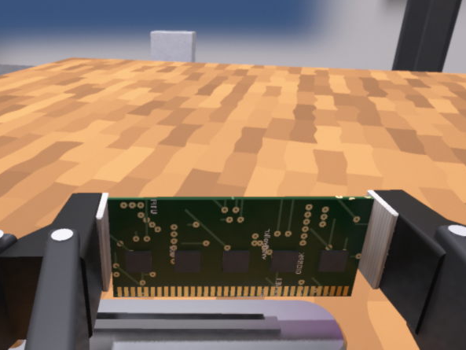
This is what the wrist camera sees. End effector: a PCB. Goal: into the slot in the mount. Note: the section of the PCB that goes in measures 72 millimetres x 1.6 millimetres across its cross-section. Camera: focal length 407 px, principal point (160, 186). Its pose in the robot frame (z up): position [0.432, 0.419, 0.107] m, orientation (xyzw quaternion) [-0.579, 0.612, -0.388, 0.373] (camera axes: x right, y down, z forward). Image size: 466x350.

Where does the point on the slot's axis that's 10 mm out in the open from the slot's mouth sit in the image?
(145, 290)
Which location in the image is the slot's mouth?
(146, 315)
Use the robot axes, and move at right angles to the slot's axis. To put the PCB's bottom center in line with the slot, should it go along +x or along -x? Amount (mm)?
1.0 mm +x
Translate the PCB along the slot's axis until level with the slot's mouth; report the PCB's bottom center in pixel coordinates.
(230, 314)
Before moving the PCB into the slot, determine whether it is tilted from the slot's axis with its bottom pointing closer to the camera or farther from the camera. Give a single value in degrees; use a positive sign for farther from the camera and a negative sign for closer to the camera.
0
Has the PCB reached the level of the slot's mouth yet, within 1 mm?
No
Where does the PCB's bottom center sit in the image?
(231, 295)
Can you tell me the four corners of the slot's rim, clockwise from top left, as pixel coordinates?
(32, 312), (261, 313), (263, 319), (29, 318)
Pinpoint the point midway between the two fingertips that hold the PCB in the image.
(234, 227)
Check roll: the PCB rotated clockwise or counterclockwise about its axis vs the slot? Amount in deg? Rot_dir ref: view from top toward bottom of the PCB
1° counterclockwise
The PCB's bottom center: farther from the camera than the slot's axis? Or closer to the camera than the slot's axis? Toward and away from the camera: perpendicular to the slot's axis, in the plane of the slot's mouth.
Farther
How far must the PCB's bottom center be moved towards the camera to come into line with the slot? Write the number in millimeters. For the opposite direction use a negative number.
+2.5
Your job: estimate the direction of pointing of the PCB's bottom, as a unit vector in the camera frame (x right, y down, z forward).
[0.00, 0.91, 0.42]
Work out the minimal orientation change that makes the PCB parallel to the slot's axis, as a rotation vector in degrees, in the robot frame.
[0, 0, 0]
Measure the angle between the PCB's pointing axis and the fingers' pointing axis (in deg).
90
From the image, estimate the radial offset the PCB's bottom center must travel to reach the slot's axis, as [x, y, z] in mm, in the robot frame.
[1.0, 26.2, 0.0]
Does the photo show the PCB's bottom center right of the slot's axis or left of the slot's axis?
Right
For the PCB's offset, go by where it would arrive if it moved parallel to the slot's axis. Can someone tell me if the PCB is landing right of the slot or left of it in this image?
It's landing right of it.
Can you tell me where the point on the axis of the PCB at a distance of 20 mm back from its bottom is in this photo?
(236, 239)
